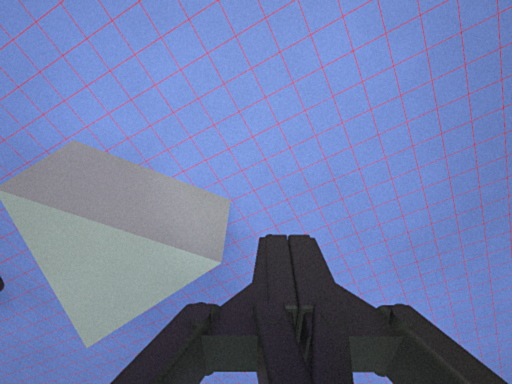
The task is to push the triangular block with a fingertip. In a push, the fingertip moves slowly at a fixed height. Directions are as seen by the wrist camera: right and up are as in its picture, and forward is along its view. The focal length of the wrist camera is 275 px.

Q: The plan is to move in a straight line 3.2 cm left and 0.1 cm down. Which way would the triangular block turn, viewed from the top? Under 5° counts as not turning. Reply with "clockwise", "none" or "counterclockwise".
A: counterclockwise

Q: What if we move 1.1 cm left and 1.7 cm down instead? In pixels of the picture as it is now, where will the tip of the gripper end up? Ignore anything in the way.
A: (251, 308)

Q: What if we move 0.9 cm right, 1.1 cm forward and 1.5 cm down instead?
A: (307, 290)

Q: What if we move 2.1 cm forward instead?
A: (279, 242)
